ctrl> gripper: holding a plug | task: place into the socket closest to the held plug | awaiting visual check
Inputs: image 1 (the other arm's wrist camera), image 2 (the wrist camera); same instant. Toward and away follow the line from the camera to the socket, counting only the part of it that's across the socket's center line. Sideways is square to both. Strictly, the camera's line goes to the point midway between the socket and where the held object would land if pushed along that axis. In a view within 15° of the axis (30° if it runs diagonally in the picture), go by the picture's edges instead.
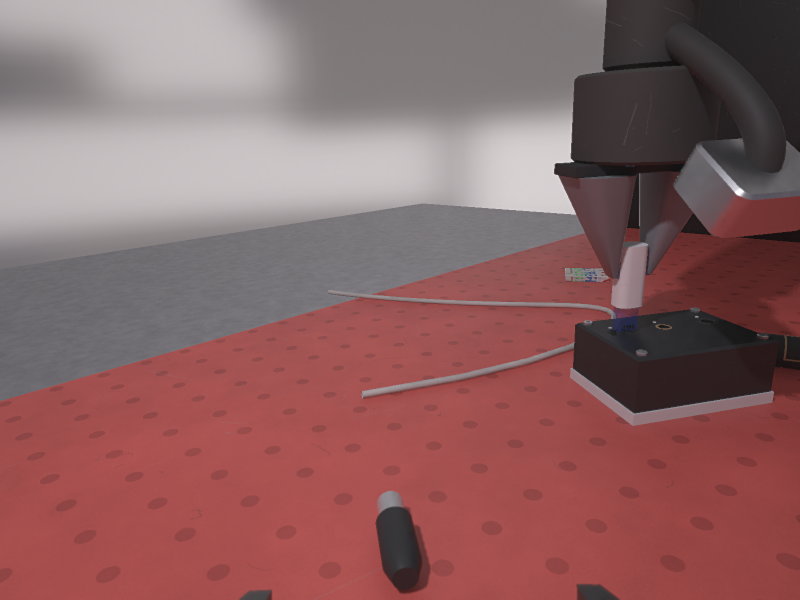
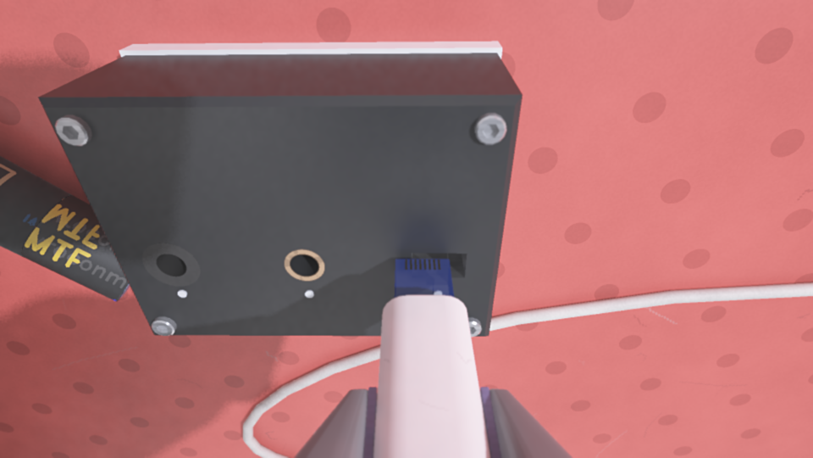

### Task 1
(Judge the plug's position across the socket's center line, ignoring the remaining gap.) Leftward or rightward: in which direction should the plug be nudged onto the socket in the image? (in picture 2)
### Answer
Rightward
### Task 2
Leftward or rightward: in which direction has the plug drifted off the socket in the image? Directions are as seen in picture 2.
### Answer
Leftward
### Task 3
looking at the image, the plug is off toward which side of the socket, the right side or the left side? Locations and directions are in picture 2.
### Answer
the left side
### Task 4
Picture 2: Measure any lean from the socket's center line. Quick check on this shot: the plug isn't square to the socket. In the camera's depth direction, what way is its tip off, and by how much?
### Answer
Away from the camera, 1.8°
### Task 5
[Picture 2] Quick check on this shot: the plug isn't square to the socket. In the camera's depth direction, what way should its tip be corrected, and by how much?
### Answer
Toward the camera, 1.8°
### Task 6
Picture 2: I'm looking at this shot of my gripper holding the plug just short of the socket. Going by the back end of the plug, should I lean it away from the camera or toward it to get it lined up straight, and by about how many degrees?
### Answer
Away from the camera, 1.8°
